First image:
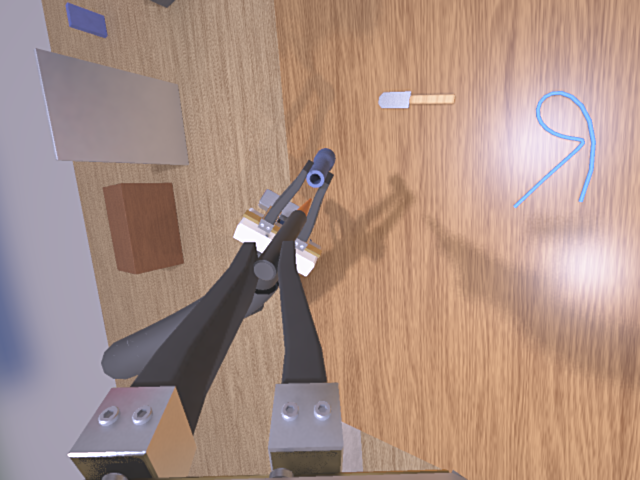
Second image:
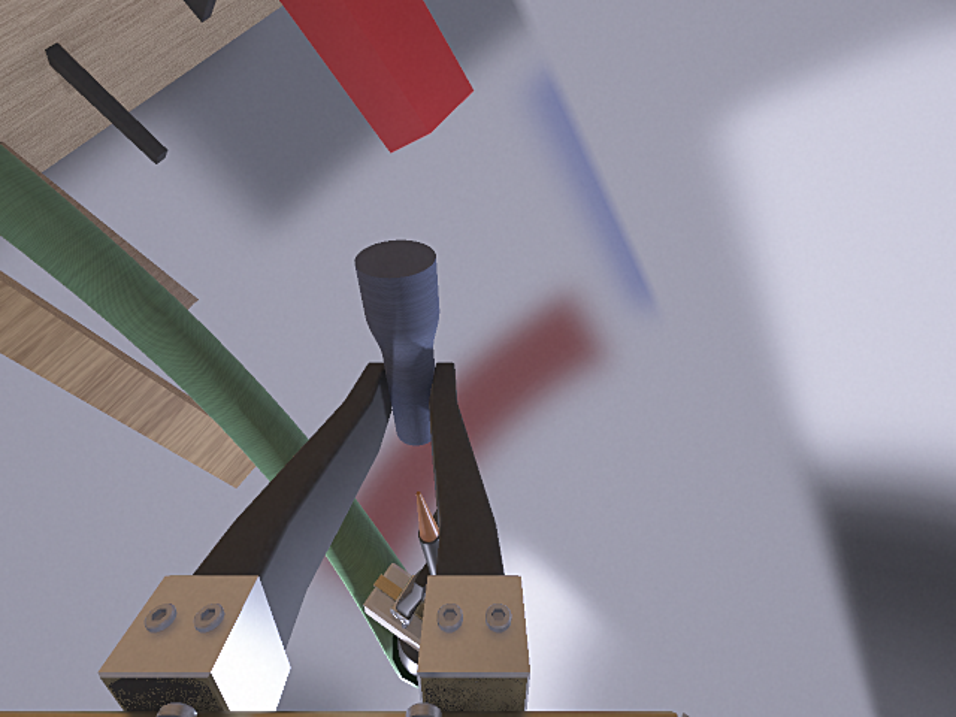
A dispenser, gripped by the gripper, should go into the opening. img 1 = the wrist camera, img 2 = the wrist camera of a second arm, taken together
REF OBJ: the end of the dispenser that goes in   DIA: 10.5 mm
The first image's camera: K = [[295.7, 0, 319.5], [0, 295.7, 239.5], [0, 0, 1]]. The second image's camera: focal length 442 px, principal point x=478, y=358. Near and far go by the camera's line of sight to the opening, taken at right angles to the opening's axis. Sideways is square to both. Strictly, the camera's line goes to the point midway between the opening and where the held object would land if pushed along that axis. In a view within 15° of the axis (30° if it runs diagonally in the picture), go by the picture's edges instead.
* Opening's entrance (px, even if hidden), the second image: x=418, y=428
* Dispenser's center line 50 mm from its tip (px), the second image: x=431, y=540
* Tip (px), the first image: x=310, y=199
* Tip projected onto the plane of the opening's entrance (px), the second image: x=408, y=426
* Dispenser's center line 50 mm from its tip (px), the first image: x=295, y=222
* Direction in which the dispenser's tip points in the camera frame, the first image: [0.19, -0.45, 0.87]
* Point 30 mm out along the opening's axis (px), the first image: x=309, y=190
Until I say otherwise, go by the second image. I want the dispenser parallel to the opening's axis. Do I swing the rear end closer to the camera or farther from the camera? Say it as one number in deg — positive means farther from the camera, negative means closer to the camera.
-1
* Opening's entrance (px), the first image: x=315, y=179
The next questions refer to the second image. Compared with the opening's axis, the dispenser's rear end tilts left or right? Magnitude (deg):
Right, 4°
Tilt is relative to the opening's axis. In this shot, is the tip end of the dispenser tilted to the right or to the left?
It's tilted to the left.
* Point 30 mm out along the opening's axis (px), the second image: x=424, y=472
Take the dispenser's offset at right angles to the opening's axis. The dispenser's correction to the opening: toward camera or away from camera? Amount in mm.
Toward camera, 1.9 mm.
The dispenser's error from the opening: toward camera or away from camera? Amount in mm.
Away from camera, 1.9 mm.
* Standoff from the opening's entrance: 48.4 mm
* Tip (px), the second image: x=418, y=493
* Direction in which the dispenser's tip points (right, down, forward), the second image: [-0.06, -0.74, -0.67]
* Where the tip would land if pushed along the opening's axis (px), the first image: x=319, y=180
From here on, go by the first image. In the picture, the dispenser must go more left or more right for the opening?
More left
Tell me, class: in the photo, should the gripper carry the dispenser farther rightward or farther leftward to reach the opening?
It should carry it farther leftward.
